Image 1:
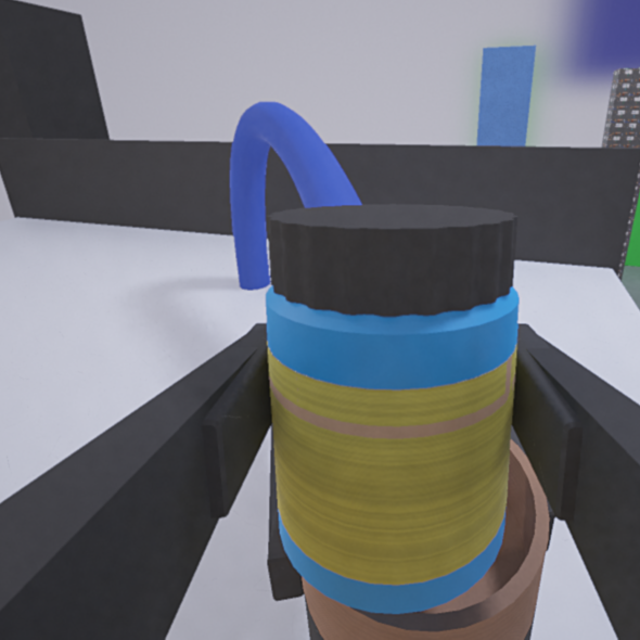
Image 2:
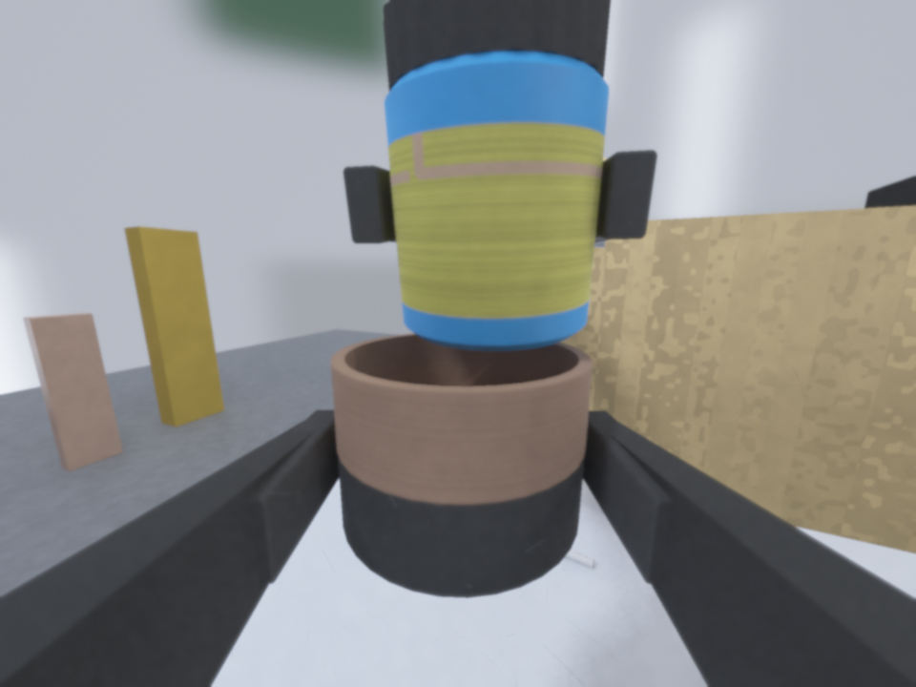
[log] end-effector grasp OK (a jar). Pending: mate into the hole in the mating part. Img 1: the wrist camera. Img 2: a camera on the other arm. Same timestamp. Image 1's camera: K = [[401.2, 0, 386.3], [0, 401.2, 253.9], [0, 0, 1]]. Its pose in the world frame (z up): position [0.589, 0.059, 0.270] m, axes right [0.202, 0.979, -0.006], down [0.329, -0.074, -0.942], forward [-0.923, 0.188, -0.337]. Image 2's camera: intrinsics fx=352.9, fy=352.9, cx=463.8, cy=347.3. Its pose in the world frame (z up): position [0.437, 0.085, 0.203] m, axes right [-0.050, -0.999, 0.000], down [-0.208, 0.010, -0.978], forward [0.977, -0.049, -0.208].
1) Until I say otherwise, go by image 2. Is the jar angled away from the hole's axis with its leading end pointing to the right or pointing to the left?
Right

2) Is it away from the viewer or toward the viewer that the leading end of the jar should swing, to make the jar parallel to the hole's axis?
Toward

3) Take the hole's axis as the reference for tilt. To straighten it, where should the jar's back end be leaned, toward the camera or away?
It should be leaned away from the camera.

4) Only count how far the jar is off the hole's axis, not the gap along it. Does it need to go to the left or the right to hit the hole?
left

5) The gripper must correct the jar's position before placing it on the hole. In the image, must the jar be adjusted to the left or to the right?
To the left

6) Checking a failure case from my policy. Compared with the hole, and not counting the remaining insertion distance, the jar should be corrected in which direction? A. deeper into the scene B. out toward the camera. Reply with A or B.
B

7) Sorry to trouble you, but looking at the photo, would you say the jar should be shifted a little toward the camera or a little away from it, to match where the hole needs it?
toward
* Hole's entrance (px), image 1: (418, 482)
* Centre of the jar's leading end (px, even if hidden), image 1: (391, 505)
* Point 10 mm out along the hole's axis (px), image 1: (419, 450)
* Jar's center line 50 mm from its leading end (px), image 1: (391, 277)
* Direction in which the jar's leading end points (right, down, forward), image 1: [0.00, 0.98, 0.20]
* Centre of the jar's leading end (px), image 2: (493, 322)
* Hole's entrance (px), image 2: (462, 351)
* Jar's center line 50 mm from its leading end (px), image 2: (493, 95)
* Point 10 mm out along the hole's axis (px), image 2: (462, 309)
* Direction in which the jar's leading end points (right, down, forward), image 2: [0.03, 0.94, 0.35]
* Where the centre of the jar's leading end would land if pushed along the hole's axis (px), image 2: (492, 344)
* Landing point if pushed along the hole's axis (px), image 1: (391, 524)
